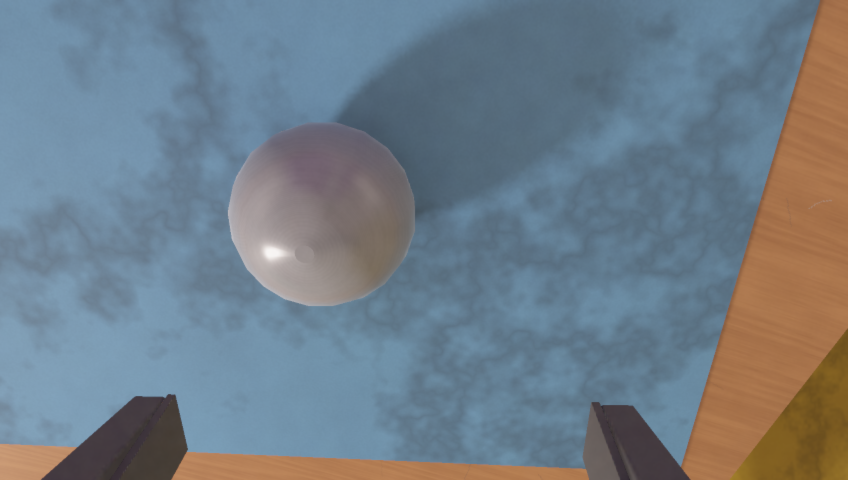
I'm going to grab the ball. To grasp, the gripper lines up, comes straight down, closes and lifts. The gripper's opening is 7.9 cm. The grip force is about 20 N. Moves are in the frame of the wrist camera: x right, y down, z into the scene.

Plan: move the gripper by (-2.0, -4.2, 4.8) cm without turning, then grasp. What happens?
It's held firmly, and lifts cleanly.
